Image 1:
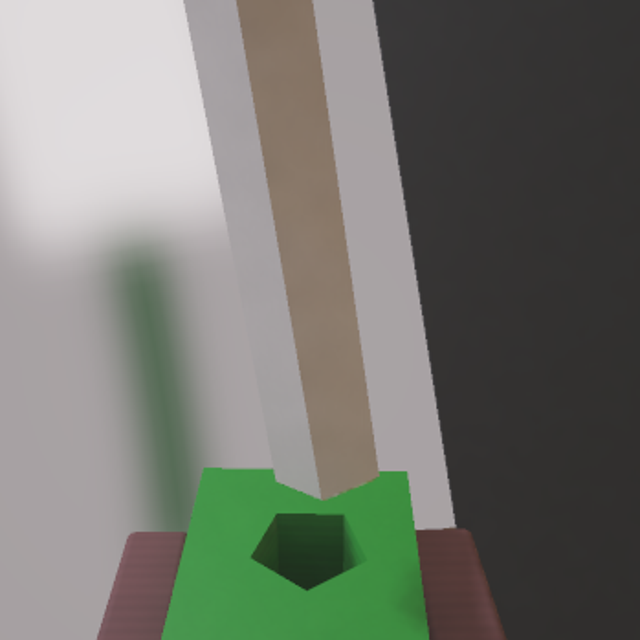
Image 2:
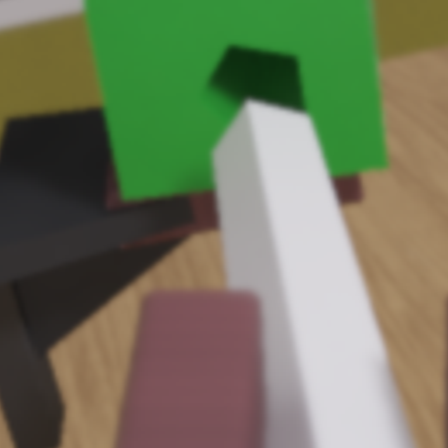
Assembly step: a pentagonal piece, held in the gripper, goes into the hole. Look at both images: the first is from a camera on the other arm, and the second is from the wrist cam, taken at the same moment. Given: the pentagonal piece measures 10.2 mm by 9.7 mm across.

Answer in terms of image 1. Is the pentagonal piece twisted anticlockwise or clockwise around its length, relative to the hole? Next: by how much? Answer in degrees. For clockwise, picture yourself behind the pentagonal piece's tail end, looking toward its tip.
clockwise, 7°

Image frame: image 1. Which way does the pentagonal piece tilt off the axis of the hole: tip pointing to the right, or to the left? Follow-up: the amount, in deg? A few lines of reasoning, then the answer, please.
Tip at [330, 475]
30 mm back along its center line: [280, 172]
If it were straight, that would be at [332, 177]
The difference has a component of 52.8 px to the left
At about 11.98 px/mm, that's 52.8 / 11.98 = 4.4 mm
Its tail end leans asin(4.4 / 30) = 8° that way, so its tip points to the right
Final answer: right, 8°

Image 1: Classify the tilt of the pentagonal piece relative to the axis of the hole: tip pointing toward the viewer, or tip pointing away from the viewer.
toward

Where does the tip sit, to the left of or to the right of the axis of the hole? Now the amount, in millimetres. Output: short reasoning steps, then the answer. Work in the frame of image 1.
Tip at [330, 475], hole at [309, 546]
Gap along the axis ≈ 8.3 mm
Pushed straight in, it lands at [329, 539]
Its miss has a component of 20.7 px to the right
Scale that way ≈ 9.66 px/mm
Offset = 20.7 / 9.66 = 2.1 mm
Final answer: right, 2.1 mm

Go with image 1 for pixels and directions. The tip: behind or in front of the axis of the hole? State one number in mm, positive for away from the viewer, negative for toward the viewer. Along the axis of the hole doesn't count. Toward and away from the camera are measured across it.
1.0

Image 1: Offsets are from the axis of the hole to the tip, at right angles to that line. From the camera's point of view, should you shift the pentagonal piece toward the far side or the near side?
The near side
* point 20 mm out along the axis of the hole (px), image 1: [307, 378]
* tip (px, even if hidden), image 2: [265, 147]
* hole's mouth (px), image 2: [255, 91]
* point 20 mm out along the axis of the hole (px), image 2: [247, 191]
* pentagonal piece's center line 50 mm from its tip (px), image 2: [321, 399]
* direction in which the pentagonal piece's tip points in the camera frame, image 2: [-0.08, -0.20, 0.98]
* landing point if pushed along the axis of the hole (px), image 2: [267, 108]
